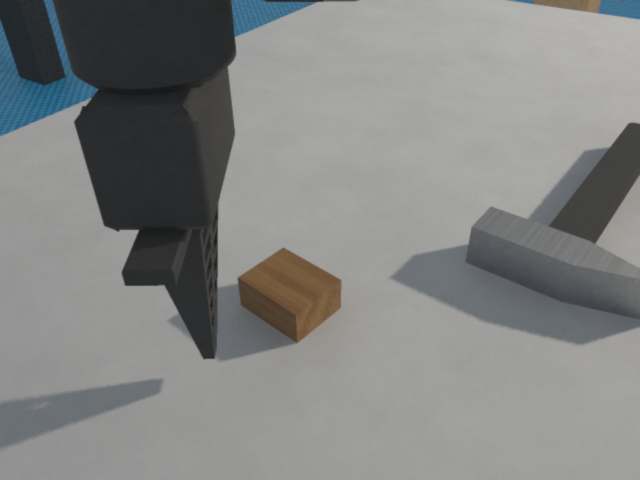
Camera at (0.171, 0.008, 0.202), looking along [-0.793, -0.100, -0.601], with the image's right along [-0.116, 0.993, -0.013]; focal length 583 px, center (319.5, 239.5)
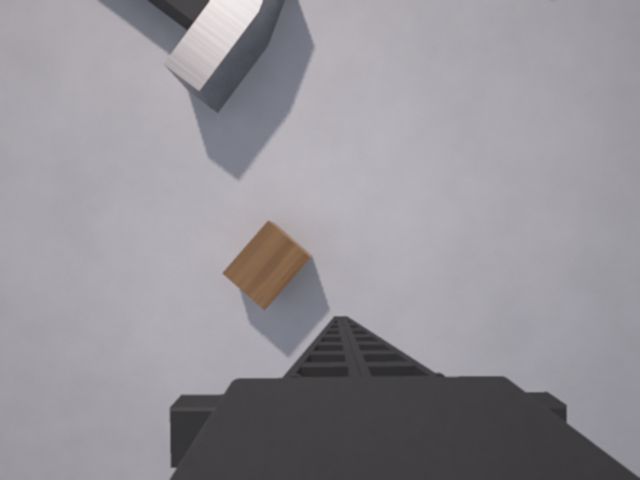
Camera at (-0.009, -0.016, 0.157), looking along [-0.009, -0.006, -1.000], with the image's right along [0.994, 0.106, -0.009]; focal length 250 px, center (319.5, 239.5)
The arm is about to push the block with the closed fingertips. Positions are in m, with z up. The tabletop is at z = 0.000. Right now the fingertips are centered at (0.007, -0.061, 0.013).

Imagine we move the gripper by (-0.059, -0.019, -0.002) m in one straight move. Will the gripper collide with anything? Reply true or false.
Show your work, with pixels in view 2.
Path of the gripper's tip: (340, 320) to (237, 339)
Height above the table: 0.013 m to 0.010 m
Nothing is in the way.
Answer: false
